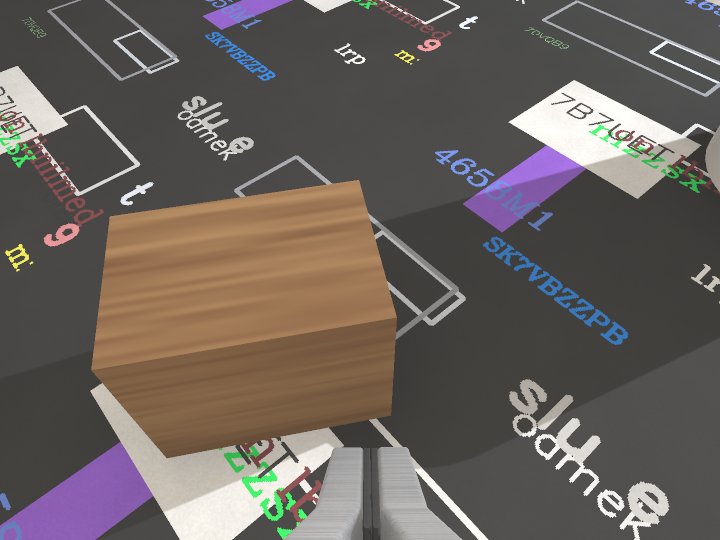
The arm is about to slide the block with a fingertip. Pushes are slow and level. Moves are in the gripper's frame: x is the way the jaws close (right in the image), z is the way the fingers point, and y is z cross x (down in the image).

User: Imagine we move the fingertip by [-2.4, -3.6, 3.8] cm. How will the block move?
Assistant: It slides, and turns counterclockwise by about 20° (seen from above).
